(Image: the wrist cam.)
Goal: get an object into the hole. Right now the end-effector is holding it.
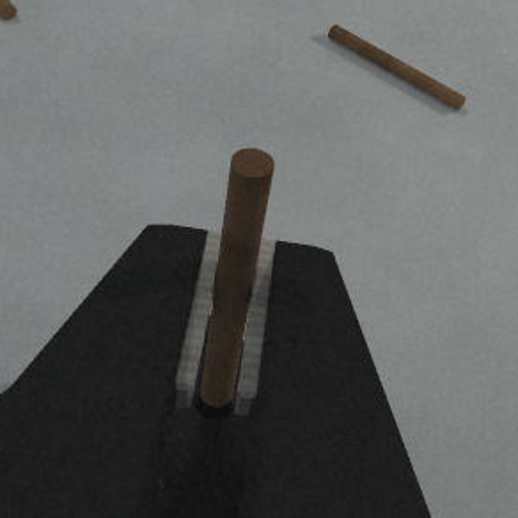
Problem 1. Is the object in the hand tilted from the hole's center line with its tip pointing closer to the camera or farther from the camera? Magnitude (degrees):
0 degrees
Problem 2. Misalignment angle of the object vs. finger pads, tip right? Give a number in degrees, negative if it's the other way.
0
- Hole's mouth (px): (214, 402)
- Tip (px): (217, 392)
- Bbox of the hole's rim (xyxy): [197, 387, 231, 418]
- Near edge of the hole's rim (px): (212, 417)
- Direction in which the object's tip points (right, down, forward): [-0.20, 0.73, 0.66]
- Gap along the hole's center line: 4 mm
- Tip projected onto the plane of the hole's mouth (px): (214, 408)
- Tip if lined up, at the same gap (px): (216, 386)
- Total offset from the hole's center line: 1 mm
